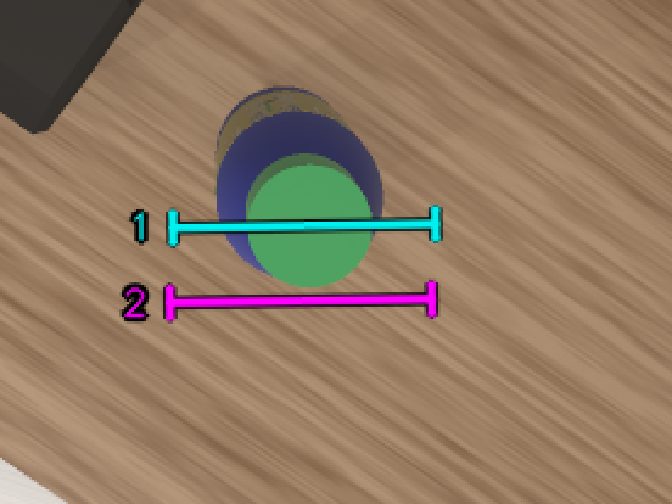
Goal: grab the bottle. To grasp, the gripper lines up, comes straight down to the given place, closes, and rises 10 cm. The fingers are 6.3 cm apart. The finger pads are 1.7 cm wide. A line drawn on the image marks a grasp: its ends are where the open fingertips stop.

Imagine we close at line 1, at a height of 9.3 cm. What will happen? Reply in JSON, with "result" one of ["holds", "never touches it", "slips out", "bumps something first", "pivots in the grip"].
{"result": "holds"}
